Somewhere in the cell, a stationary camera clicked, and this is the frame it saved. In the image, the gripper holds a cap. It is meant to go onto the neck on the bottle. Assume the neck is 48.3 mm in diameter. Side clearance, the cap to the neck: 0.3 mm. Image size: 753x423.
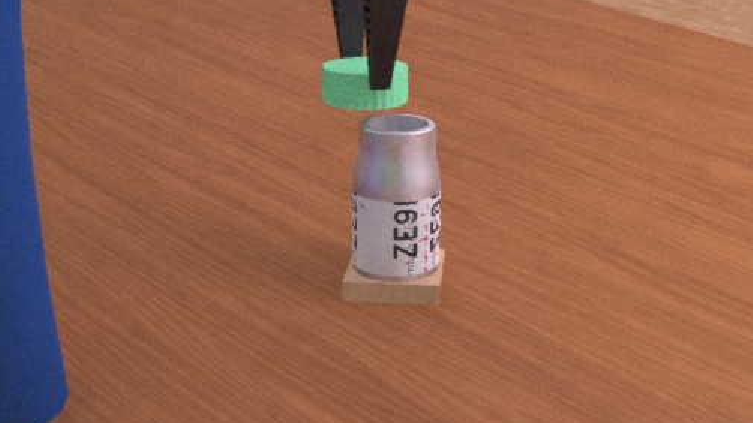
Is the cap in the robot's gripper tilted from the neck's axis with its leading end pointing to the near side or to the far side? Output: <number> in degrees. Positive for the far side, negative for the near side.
0

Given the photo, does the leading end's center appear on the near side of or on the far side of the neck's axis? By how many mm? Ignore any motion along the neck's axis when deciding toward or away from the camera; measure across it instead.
Hard to tell from this view: somewhere between 13.0 mm to the far side and 29.0 mm to the far side. A closer look or another angle would help.
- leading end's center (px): (365, 99)
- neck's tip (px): (397, 122)
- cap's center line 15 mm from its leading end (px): (365, 76)
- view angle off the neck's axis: 75°
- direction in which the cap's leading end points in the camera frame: [-0.03, 0.96, 0.29]
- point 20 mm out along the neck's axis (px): (397, 91)
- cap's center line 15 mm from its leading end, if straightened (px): (365, 76)
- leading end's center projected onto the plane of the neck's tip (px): (365, 116)
